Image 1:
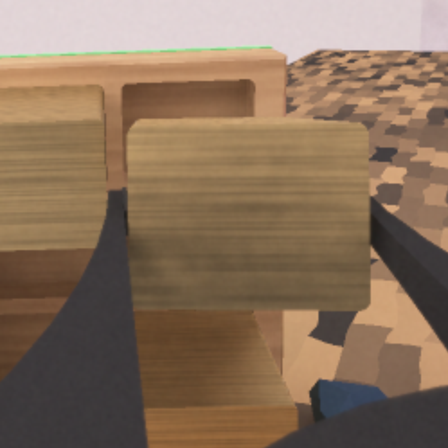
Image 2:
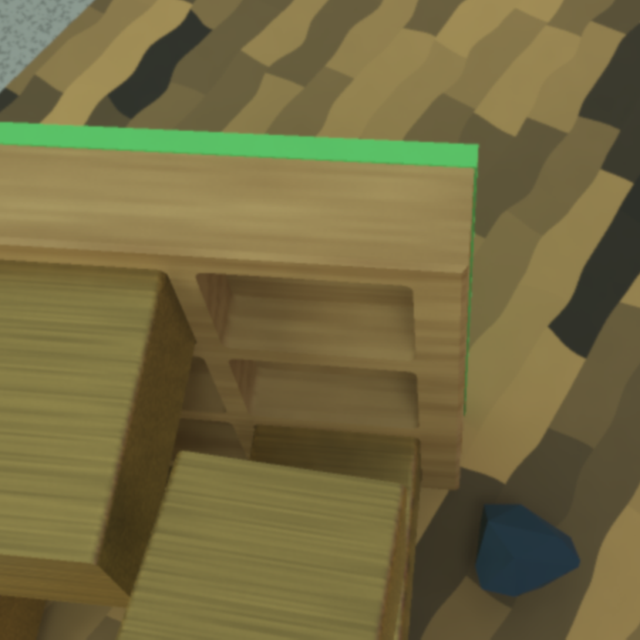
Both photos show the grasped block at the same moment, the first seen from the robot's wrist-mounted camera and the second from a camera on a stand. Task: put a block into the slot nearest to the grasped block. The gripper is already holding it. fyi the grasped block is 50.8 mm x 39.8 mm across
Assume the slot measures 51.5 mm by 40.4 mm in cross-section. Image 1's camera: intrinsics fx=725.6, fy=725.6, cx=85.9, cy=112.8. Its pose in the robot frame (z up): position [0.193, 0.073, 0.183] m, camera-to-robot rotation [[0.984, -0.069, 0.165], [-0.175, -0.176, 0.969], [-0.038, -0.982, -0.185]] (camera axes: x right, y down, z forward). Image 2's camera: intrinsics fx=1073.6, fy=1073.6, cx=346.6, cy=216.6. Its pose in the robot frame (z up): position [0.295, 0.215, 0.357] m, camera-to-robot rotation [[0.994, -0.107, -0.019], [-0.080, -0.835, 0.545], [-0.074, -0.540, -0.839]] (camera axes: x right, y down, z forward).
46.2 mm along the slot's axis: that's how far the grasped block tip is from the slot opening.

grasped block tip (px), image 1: [212, 178]
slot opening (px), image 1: [188, 132]
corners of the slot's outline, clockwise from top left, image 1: [120, 83], [255, 79], [254, 180], [123, 184]
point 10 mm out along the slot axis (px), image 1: [191, 138]
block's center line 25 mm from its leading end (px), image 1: [219, 186]
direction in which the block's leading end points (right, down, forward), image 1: [0.08, -0.01, 1.00]
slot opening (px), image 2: [310, 319]
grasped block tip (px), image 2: [295, 511]
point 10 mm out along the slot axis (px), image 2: [305, 355]
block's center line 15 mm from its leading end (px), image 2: [280, 573]
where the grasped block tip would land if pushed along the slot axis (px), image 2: [321, 329]
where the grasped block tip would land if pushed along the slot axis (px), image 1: [194, 146]
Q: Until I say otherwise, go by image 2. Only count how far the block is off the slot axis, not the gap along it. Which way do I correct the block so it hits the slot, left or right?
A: left
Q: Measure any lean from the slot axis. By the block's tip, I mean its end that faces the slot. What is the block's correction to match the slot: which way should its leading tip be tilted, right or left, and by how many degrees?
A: Left, 5.0 degrees
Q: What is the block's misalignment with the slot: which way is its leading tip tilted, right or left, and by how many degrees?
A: Right, 5.0 degrees
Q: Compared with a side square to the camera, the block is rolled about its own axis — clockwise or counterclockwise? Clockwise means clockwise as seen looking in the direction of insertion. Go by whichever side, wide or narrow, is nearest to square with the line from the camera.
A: counterclockwise
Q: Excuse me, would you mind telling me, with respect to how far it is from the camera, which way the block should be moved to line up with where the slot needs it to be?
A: Nearer the camera
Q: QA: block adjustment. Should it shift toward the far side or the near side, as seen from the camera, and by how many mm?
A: Near side, 5 mm
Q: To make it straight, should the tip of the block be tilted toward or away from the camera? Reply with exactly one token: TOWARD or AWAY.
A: TOWARD
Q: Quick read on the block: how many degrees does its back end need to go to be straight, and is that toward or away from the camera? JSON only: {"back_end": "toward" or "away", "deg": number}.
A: {"back_end": "away", "deg": 9.6}
